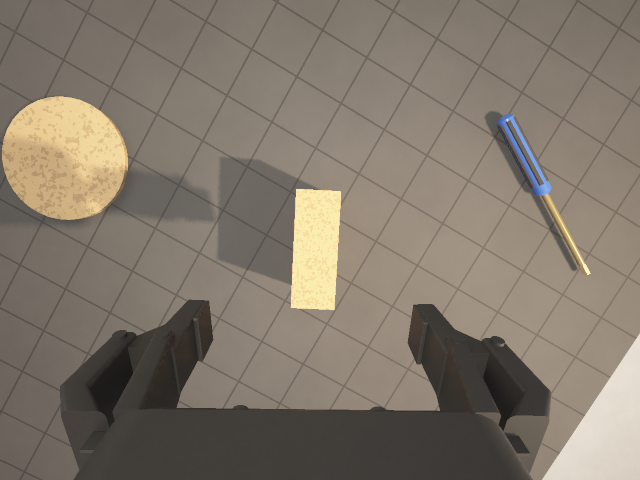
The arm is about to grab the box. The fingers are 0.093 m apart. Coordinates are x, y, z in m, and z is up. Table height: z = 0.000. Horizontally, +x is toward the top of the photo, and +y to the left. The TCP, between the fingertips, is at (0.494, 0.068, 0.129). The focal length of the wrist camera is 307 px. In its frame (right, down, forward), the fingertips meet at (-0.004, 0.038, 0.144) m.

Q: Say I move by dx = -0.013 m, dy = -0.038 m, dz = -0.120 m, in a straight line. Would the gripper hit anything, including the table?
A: Yes.

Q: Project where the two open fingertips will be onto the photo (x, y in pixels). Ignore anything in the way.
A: (303, 286) and (410, 288)
